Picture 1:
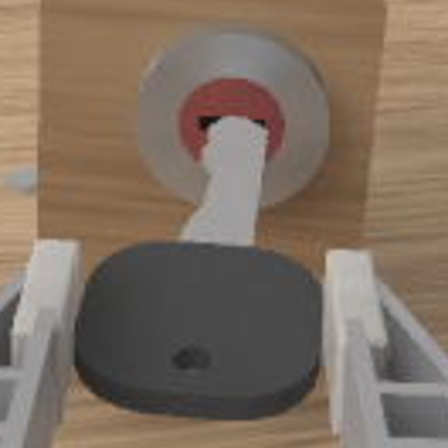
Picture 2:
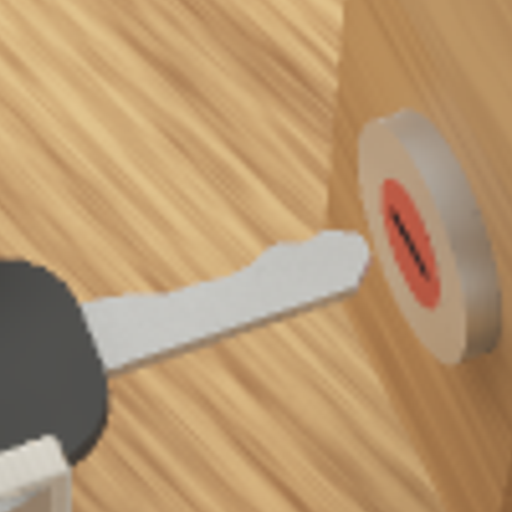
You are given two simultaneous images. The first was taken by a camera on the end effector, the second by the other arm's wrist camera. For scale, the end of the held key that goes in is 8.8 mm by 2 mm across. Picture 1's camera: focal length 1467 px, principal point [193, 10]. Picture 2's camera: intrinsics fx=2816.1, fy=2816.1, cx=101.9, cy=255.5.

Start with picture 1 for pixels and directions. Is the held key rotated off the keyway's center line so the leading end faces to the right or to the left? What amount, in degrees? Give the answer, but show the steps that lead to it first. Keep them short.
Leading end at [236, 123]
50 mm back along its center line: [193, 363]
If it were straight, that would be at [215, 341]
The difference has a component of 20.0 px to the left
At about 9.68 px/mm, that's 20.0 / 9.68 = 2.1 mm
Its tail end leans asin(2.1 / 50) = 2° that way, so its leading end points to the right
Answer: right, 2 degrees
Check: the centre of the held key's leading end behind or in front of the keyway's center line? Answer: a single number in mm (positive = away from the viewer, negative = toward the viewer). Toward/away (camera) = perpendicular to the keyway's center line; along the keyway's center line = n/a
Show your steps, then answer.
Picture 1: leading end at [236, 123], keyway at [231, 125]
Picture 2: leading end at [366, 249], keyway at [410, 243]
Let g be the gap along the axis, d the offset away from picture 1's camera, and s the offset to the right in picture 1
s ≈ 0.6 mm
In picture 1 it looks -0.3 mm out along the axis: 0.45 g + 0.89 d = -0.3
In picture 2 it looks 4.5 mm out along the axis: 0.96 g + 0.25 d - 0.13 s = 4.5
Solving: g = 5.6 mm, d = -3.2 mm
Answer: -3.2
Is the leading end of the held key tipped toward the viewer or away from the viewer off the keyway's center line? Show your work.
Leading end at [236, 123]
50 mm back along its center line: [193, 363]
If it were straight, that would be at [215, 341]
The difference has a component of 24.8 px away from the viewer
At about 8.18 px/mm, that's 24.8 / 8.18 = 3.0 mm
Its tail end leans asin(3.0 / 50) = 3° that way, so its leading end points toward the viewer
Answer: toward
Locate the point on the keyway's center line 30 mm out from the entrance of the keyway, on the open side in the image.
[220, 237]
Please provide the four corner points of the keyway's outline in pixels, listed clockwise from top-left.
[199, 115], [264, 120], [263, 135], [198, 130]
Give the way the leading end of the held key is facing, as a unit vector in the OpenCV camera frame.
[0.11, -0.42, 0.90]
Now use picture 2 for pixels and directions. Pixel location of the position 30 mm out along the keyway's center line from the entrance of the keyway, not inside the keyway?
[148, 334]
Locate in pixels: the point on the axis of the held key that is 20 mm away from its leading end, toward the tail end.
[187, 309]
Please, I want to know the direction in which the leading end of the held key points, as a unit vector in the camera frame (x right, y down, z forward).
[0.94, -0.31, 0.11]
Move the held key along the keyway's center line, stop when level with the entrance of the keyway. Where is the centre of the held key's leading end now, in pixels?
[414, 233]
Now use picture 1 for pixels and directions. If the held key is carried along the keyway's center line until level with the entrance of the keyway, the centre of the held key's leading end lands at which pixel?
[237, 105]
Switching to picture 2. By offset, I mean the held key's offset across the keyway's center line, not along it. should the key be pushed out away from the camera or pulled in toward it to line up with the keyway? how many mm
pushed out away from the camera, 3.0 mm
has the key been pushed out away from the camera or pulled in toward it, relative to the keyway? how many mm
pulled in toward the camera, 3.0 mm
